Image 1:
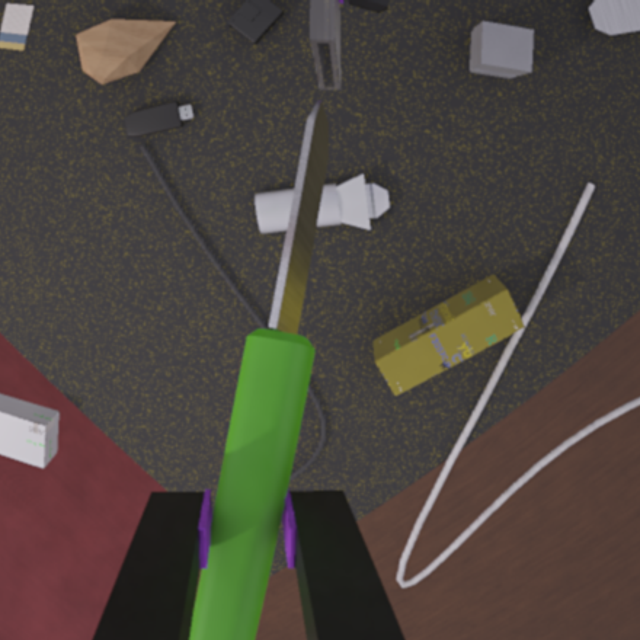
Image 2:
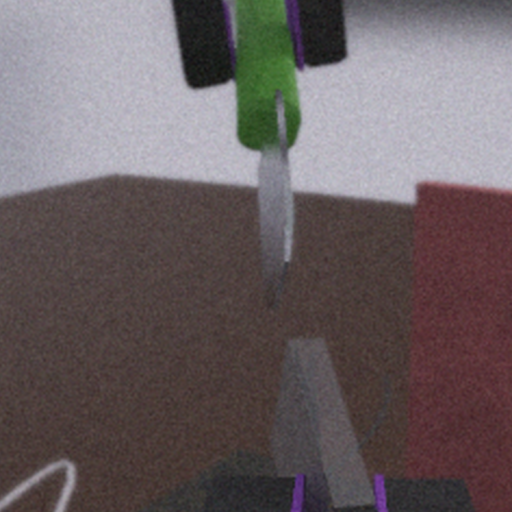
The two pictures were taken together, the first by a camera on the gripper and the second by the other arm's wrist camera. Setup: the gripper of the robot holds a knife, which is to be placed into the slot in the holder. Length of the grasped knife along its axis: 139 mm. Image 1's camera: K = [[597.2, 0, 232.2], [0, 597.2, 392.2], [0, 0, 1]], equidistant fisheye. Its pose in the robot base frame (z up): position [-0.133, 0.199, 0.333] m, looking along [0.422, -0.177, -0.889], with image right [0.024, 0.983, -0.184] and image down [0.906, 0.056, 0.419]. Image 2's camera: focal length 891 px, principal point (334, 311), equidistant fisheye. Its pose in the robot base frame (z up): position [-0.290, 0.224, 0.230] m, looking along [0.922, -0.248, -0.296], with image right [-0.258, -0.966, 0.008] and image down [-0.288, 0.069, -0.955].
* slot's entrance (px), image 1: (326, 66)
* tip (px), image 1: (323, 112)
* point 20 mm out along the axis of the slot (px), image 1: (325, 132)
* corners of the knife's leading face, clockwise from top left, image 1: (318, 99), (321, 100), (328, 123), (325, 123)
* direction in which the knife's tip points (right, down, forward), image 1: [0.19, -0.98, -0.02]
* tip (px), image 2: (280, 286)
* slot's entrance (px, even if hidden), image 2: (295, 391)
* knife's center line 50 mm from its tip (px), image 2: (269, 140)
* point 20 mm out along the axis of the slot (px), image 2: (274, 313)
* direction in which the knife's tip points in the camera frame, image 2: [0.10, 0.68, -0.73]
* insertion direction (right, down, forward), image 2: [0.23, 0.67, -0.70]
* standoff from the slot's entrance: 18 mm
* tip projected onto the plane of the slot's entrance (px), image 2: (301, 358)
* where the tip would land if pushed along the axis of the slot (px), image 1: (324, 49)

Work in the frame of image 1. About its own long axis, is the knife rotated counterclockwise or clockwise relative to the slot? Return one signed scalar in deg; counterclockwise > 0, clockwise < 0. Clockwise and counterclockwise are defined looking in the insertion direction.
4

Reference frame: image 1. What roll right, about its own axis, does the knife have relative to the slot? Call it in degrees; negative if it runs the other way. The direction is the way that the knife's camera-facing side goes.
-4

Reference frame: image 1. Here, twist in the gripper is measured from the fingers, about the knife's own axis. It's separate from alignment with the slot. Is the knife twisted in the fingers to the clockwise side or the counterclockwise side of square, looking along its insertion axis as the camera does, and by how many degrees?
the counterclockwise side, 16 degrees

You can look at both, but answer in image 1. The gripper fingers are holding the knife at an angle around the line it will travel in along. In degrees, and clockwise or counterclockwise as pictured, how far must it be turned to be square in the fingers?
16 degrees, clockwise

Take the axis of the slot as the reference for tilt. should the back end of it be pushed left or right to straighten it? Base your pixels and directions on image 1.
right

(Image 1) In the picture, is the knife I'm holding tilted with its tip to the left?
No

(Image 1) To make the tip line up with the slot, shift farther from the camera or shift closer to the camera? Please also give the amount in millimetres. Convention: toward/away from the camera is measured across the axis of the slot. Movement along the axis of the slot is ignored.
farther, 8 mm

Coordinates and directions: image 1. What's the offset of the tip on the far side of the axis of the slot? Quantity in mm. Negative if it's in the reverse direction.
-8

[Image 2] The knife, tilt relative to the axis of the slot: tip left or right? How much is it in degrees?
left, 7 degrees

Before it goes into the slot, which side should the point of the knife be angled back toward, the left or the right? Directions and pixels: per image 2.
It should be angled back toward the right.

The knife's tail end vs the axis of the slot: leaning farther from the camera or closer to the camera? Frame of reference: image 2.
farther
